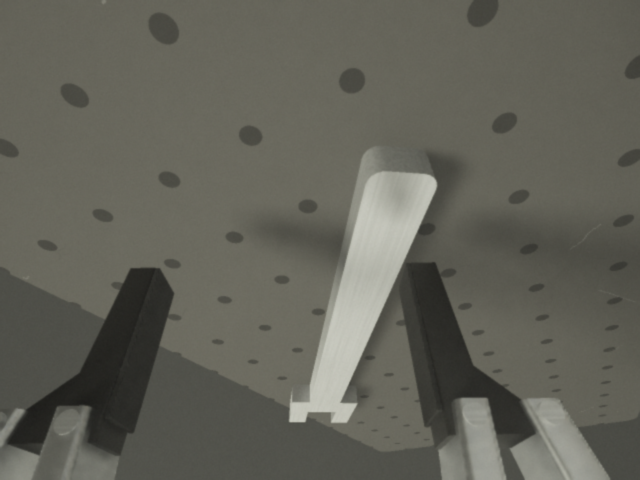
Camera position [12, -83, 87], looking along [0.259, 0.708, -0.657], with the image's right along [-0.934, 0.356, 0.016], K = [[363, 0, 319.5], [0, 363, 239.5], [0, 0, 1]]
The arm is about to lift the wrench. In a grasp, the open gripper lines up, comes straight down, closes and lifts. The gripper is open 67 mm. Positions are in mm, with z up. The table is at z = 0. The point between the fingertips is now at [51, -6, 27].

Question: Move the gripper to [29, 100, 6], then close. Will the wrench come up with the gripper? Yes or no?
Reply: No

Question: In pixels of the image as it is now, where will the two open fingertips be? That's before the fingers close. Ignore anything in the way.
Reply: [348, 345] and [477, 343]

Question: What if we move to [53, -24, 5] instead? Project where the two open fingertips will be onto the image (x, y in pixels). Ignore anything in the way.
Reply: [142, 188] and [371, 184]

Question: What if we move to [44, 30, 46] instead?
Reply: [246, 383] and [456, 379]

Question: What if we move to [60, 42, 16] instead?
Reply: [235, 324] and [399, 320]

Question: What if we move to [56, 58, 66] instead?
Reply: [249, 474] and [443, 470]
